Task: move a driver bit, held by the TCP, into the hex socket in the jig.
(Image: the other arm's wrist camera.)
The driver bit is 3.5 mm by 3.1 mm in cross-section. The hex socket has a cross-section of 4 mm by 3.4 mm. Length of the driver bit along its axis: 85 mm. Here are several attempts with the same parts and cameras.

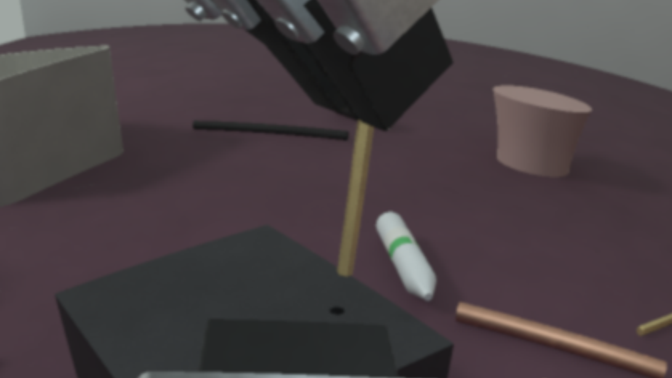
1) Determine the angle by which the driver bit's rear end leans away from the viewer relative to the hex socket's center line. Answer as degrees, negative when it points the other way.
6
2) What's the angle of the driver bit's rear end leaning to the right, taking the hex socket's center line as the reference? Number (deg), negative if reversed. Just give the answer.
5
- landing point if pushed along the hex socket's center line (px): (343, 308)

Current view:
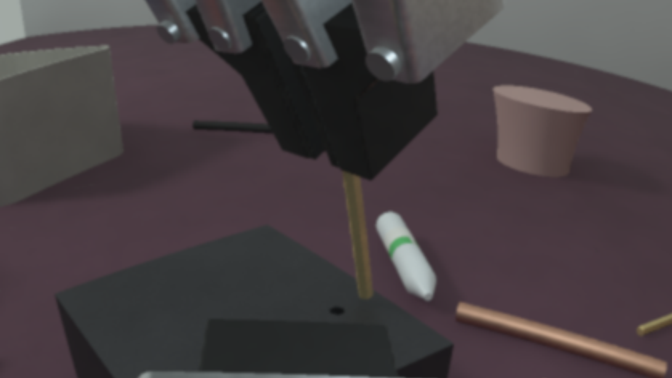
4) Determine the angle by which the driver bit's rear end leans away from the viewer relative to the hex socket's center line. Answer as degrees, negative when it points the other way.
-15
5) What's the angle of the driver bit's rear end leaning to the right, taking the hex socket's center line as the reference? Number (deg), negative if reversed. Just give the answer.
-7
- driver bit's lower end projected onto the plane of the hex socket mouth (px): (365, 301)

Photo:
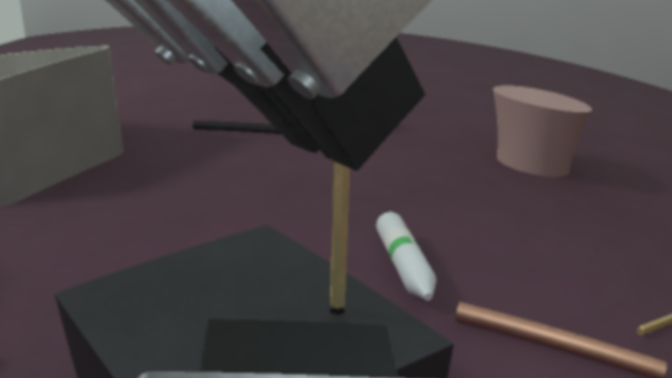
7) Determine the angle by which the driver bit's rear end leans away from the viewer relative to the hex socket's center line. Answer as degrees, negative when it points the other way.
0
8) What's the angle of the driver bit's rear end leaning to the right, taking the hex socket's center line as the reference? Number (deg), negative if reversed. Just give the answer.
0
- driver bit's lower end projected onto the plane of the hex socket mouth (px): (337, 310)

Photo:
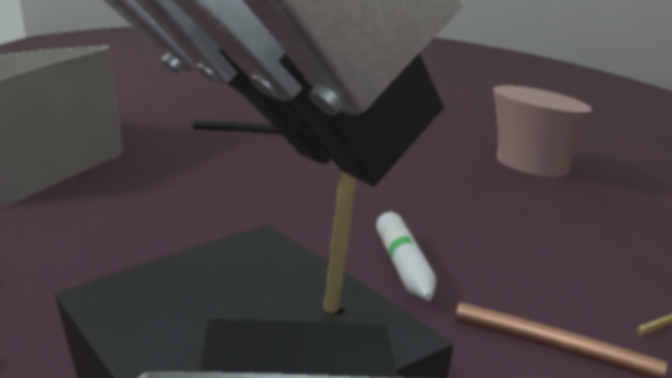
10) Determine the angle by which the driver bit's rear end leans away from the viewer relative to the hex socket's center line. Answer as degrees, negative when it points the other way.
-4
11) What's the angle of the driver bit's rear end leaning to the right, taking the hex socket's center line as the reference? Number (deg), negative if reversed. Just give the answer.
5
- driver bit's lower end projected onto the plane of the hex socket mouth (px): (330, 311)

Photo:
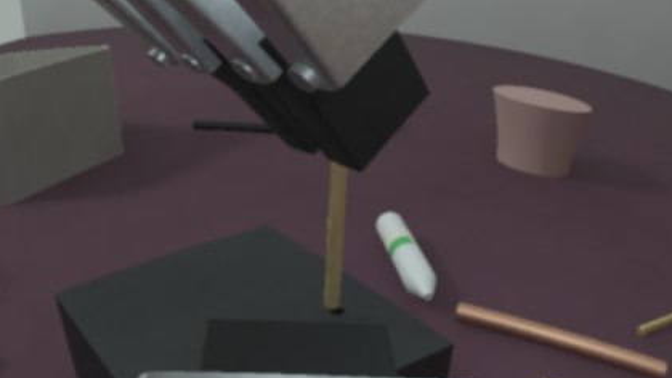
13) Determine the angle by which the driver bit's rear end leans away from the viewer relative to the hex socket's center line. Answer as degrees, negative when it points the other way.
-2
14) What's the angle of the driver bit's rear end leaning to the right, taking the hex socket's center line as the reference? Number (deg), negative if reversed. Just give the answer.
1
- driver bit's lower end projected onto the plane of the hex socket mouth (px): (331, 314)

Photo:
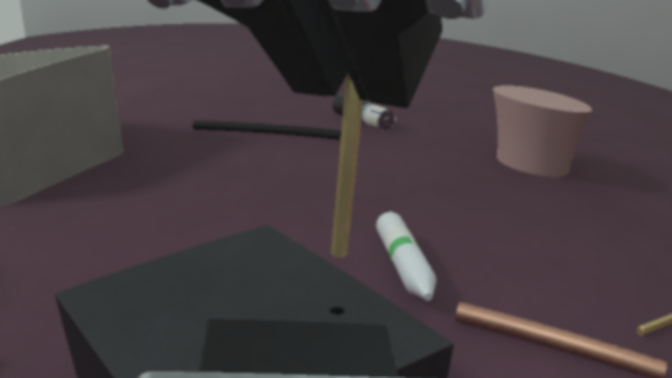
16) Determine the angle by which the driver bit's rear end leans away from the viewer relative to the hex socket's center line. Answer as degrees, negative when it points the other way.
-4
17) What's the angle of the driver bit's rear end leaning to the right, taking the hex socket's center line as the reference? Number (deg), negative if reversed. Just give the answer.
3
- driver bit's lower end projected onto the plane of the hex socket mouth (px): (336, 310)

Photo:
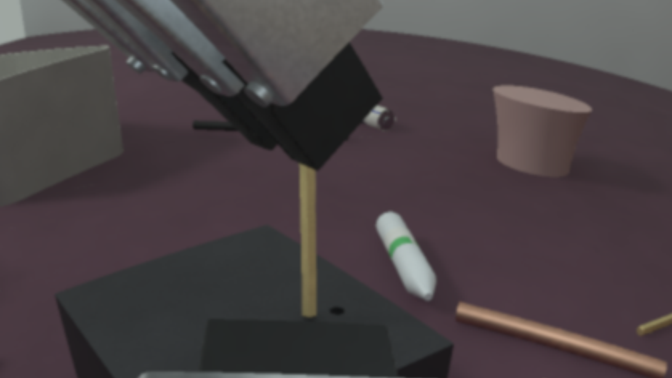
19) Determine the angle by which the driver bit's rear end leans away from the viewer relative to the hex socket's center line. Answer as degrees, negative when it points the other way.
16
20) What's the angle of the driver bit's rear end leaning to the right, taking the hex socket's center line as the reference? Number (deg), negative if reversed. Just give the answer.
-2
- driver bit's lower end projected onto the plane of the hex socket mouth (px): (309, 317)

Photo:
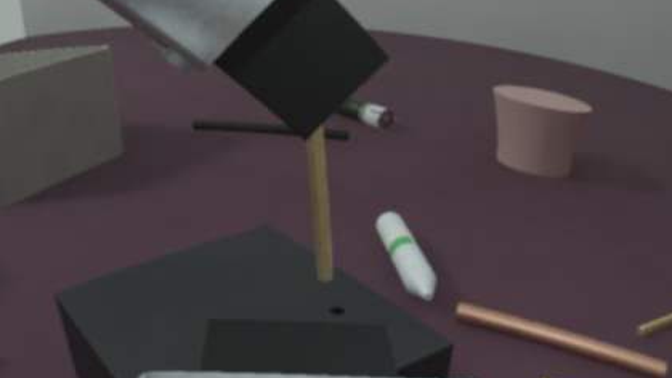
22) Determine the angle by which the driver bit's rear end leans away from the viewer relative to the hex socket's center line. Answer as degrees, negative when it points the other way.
-3
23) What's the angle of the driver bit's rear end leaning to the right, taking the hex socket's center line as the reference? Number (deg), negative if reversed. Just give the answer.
-4
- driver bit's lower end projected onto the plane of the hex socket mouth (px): (324, 312)
